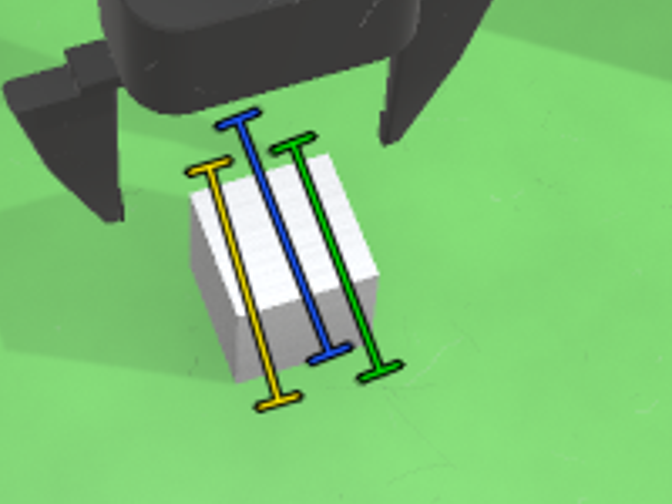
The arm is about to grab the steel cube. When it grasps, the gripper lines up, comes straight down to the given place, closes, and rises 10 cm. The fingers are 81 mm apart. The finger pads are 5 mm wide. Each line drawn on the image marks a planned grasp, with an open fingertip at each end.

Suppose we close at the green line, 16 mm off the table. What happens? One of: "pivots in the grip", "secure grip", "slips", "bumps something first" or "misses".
secure grip
